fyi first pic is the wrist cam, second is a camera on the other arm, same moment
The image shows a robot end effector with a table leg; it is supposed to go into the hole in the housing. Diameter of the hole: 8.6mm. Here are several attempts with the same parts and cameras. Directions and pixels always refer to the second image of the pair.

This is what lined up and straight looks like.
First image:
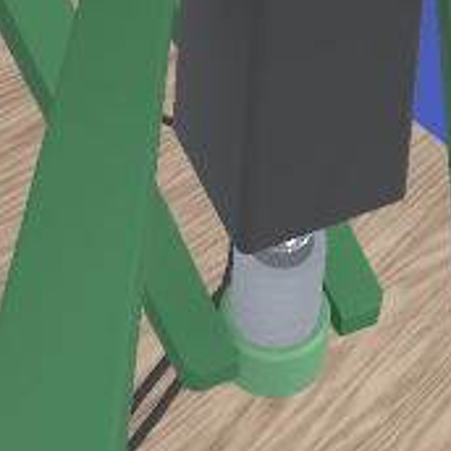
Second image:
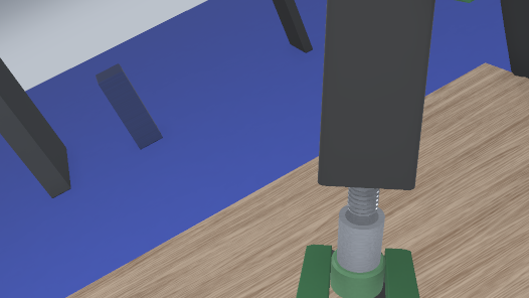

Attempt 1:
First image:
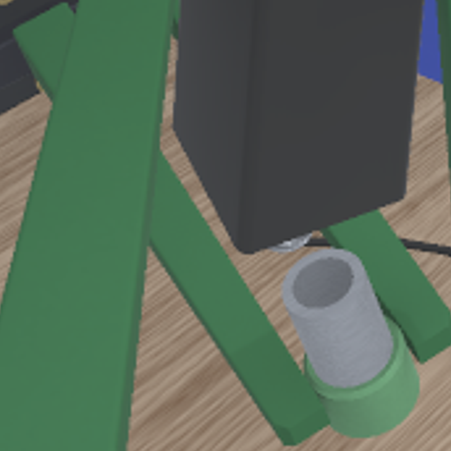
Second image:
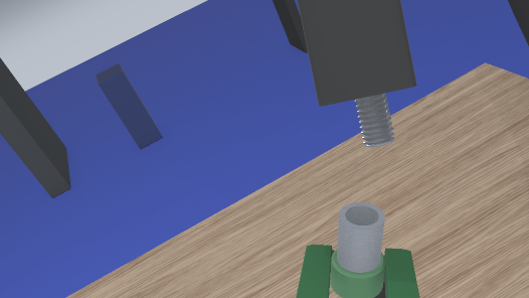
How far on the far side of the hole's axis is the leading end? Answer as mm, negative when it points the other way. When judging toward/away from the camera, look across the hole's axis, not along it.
6.1
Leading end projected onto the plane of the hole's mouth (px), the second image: (373, 202)

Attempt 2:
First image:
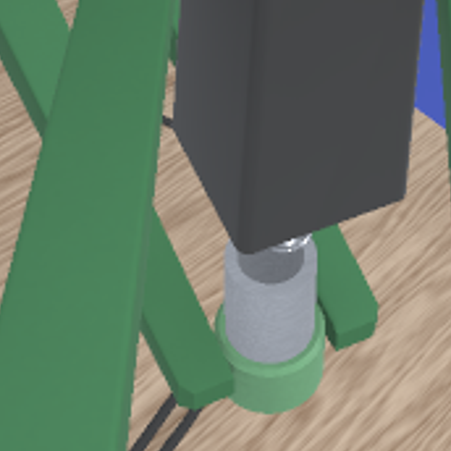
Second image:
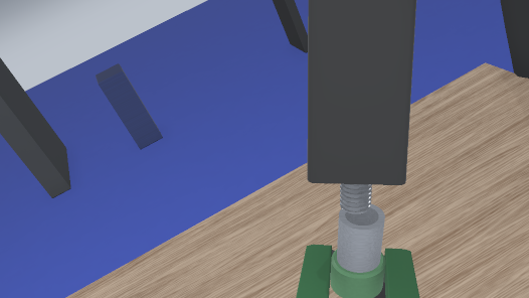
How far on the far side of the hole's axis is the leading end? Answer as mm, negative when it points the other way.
-0.9
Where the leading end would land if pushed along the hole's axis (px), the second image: (354, 217)

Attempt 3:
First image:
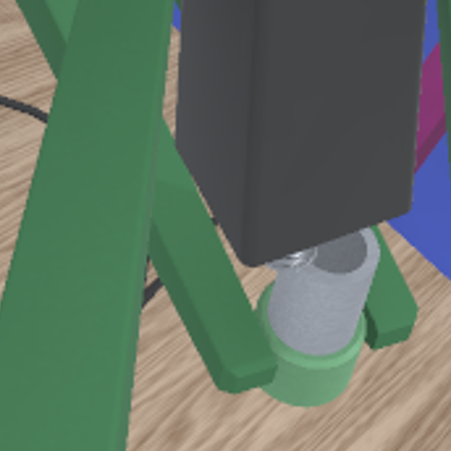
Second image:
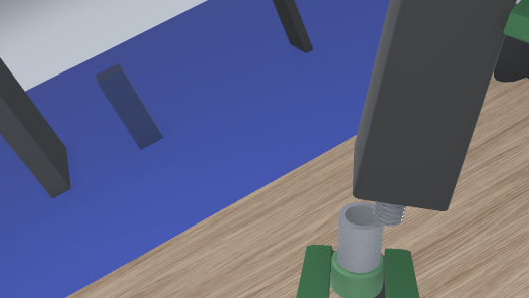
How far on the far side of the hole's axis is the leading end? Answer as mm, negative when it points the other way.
-0.4
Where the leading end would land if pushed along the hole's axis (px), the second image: (387, 218)
